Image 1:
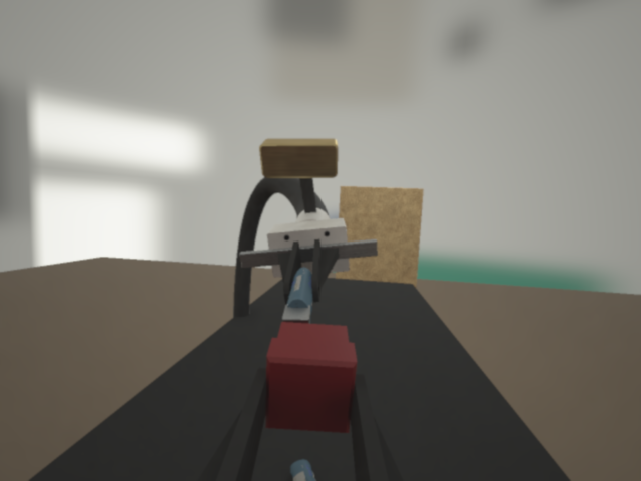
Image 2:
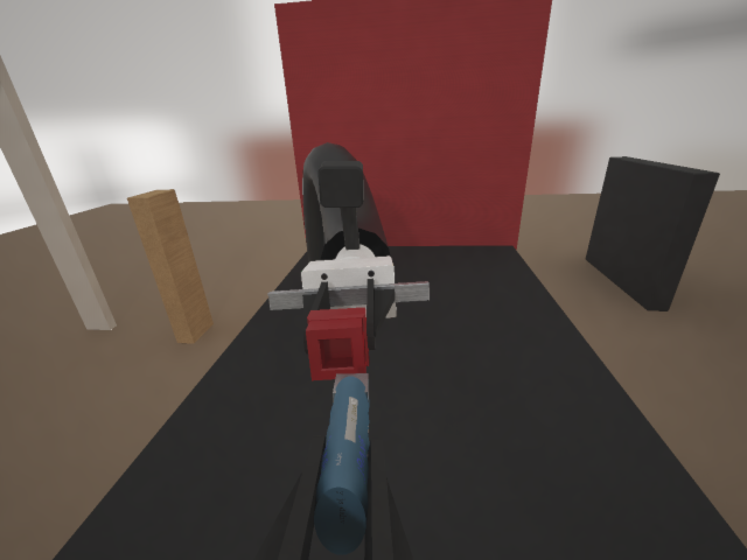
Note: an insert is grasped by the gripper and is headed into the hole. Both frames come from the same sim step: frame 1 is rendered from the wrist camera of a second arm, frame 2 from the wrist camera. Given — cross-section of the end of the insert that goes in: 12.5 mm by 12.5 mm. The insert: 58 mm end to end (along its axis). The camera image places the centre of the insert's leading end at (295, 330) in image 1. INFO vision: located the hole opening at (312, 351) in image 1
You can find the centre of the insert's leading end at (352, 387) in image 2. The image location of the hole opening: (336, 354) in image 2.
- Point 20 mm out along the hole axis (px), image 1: (314, 324)
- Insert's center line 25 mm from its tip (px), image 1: (300, 305)
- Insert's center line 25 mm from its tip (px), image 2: (348, 429)
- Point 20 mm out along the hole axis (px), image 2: (331, 377)
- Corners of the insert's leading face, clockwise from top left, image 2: (337, 374), (367, 373), (368, 399), (338, 400)
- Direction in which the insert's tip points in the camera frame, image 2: [-0.01, -0.25, 0.97]
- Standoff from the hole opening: 20.8 mm
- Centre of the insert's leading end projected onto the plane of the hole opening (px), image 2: (355, 361)
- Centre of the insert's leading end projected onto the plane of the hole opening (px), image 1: (290, 359)

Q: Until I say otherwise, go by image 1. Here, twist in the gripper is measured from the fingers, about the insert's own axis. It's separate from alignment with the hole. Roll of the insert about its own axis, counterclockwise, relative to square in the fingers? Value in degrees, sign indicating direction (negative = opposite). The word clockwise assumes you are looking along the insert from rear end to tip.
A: 6.9

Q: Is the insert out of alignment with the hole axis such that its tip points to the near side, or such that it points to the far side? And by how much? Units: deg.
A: 0.0°

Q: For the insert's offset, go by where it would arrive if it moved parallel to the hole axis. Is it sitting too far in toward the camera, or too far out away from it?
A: Too far out away from it

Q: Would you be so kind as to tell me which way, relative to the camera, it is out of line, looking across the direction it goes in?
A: Away from the camera

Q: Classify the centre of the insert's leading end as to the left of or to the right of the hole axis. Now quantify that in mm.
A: 8.2 mm left
